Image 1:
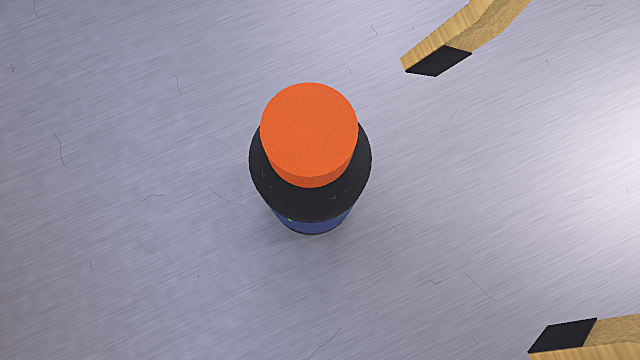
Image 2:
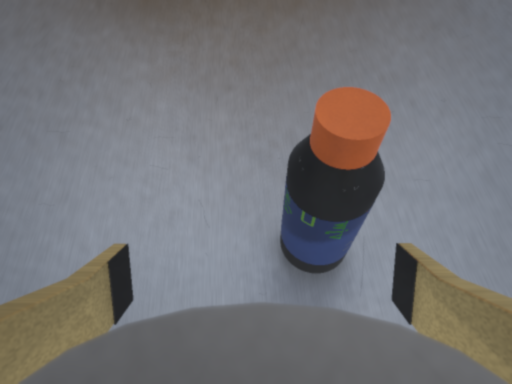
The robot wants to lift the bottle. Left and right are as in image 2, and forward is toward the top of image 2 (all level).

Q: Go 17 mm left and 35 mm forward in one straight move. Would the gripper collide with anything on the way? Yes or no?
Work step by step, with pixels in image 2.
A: Path of the gripper's tip: (261, 272) to (222, 194)
Height above the table: 81 mm to 81 mm
After 28 mm, a finger hits the bottle at (353, 187).
Answer: Yes
